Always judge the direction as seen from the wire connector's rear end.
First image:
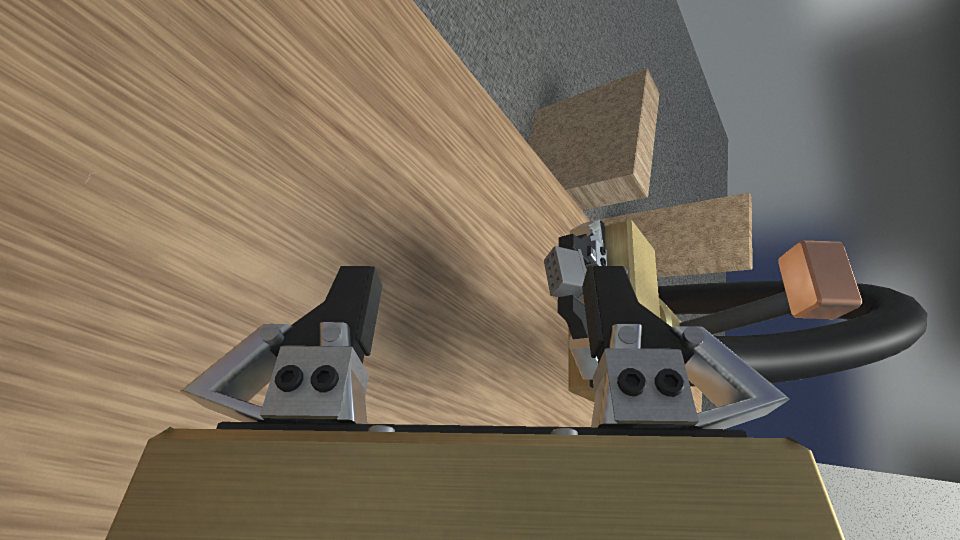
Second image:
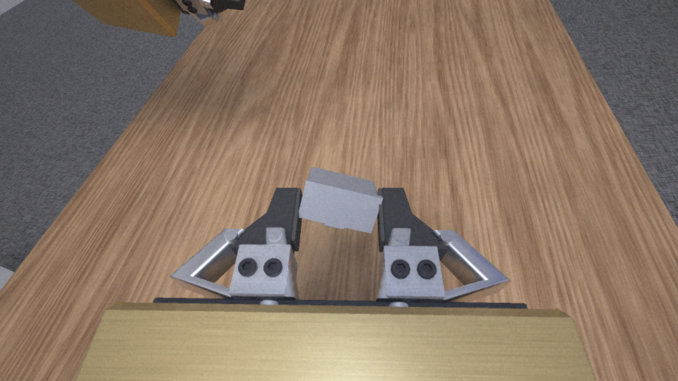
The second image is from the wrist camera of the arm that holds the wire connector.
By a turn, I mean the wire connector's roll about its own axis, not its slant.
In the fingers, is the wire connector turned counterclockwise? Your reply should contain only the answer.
no

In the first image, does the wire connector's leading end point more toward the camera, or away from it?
toward

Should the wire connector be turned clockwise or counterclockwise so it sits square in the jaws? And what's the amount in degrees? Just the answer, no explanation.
counterclockwise, 15°
